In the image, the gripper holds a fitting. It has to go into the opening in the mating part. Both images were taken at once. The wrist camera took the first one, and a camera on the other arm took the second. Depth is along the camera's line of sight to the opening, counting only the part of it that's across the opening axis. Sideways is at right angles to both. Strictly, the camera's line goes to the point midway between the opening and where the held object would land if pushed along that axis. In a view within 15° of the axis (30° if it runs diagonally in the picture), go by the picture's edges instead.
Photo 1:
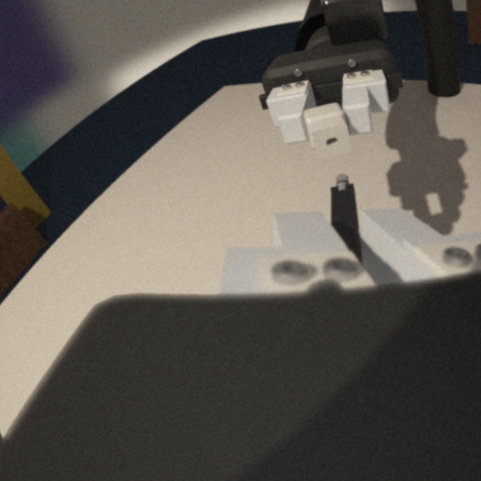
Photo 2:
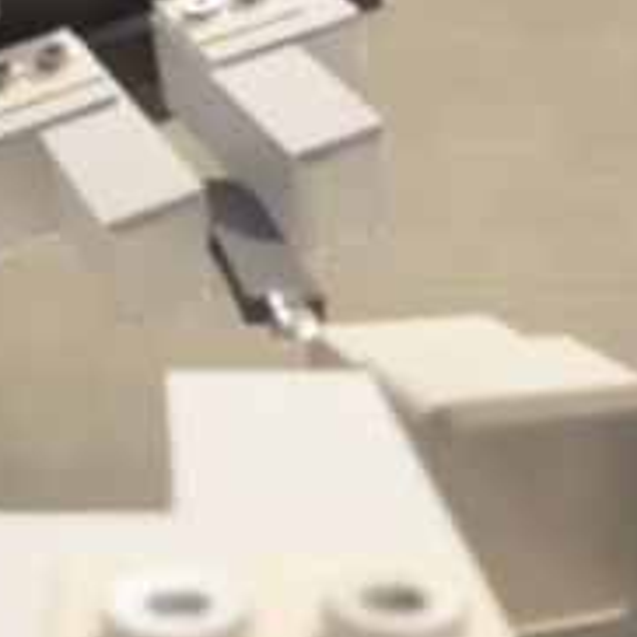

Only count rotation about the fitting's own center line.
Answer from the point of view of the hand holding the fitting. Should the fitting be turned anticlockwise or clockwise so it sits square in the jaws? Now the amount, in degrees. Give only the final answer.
clockwise, 18 degrees

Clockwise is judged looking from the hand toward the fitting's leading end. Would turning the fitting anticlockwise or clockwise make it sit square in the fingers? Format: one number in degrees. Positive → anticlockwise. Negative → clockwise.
-18
